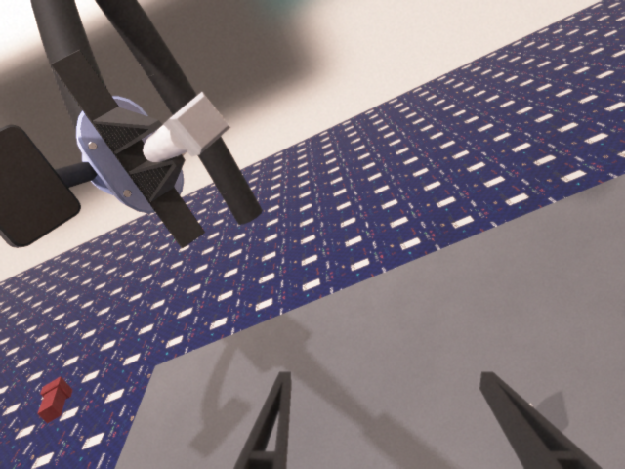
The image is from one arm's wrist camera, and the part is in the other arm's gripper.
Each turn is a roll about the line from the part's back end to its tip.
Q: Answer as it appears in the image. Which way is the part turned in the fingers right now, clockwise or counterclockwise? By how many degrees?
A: counterclockwise, 8 deg
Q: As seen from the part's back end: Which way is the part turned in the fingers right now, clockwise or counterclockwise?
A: clockwise
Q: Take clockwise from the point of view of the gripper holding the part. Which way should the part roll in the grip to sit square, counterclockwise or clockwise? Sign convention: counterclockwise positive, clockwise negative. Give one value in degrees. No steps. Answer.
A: 8
